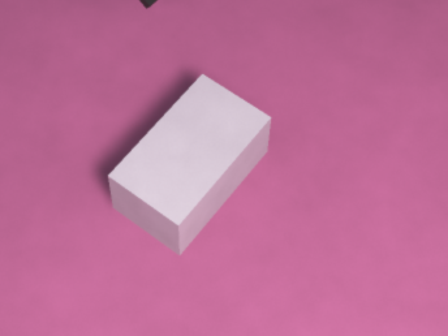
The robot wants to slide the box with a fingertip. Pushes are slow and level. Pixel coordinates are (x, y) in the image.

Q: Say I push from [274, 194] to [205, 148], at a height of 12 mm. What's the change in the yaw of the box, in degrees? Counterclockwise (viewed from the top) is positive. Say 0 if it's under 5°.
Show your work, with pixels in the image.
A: In the image, it goes mostly left.
The center of mass is at [191, 163]. Projected to the push's height, it's at [191, 169].
The push's line passes above the center of mass.
Pushing left, above the center of mass, turns it counterclockwise.
Answer: 24
